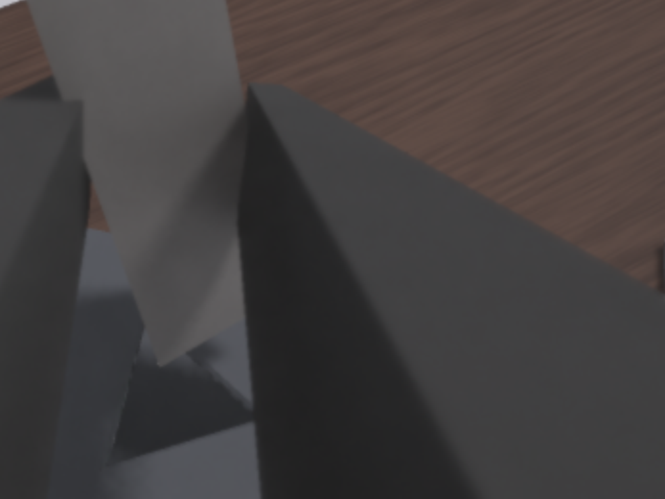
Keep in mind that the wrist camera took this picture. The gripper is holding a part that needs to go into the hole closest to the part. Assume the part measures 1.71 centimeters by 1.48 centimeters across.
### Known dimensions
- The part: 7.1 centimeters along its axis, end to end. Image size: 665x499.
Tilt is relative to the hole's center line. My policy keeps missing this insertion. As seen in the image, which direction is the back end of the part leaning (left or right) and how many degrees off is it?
Left, 7 degrees
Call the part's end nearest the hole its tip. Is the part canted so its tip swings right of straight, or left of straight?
Right
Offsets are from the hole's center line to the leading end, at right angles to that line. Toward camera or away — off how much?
6.9 mm away from the camera.
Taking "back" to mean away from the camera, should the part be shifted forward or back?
forward
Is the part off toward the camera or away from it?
away
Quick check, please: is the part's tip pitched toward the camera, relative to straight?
Yes
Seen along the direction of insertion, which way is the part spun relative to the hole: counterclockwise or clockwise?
It's spun counterclockwise.
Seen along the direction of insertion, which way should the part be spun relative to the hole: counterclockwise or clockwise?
It should be spun clockwise.
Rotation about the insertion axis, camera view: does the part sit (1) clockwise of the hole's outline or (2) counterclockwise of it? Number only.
2
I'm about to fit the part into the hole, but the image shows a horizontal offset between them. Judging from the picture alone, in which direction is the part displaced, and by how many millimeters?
Right, 4.7 mm.
